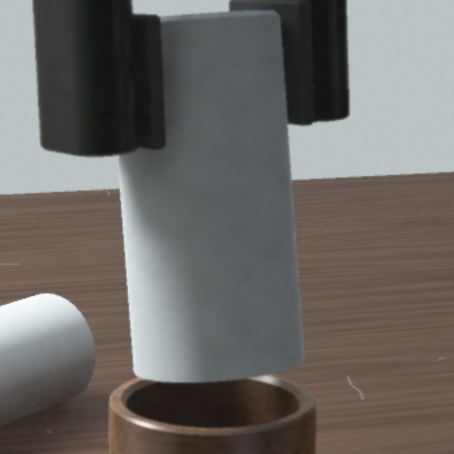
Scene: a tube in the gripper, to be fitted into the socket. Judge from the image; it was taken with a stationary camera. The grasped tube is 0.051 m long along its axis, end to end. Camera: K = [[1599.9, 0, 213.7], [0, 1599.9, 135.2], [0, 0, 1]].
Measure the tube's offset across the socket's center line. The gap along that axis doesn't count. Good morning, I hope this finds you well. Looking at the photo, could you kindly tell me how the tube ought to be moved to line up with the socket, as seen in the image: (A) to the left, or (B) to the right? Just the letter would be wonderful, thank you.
A

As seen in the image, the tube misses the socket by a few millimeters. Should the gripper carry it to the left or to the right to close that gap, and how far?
To the left, 0.9 mm

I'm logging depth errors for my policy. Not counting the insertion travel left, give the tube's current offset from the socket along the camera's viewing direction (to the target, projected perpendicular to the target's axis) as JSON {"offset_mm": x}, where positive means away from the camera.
{"offset_mm": -1.2}

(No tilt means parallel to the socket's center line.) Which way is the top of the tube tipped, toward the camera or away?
away

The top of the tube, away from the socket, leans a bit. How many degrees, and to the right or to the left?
5° to the left
